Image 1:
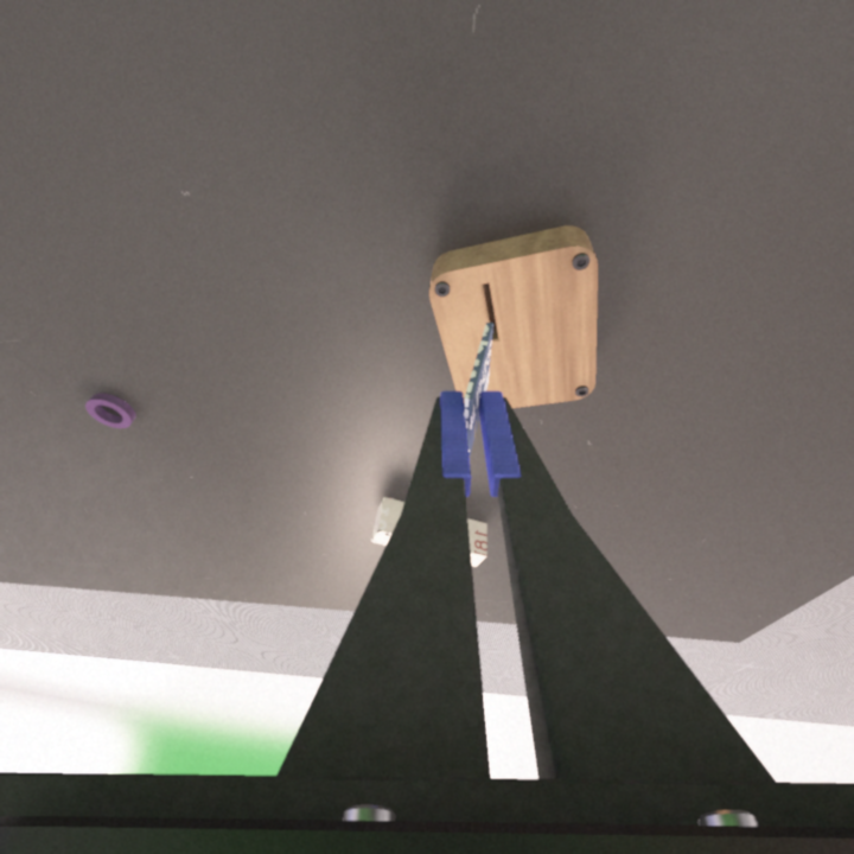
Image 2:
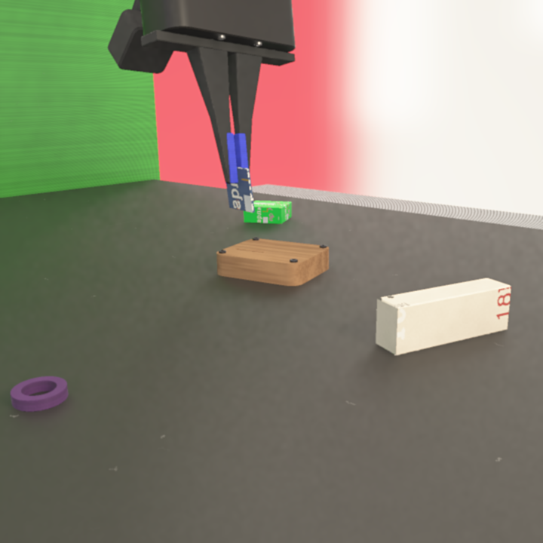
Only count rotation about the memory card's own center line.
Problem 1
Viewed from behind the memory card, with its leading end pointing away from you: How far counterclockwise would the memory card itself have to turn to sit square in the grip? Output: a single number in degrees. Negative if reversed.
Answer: -2
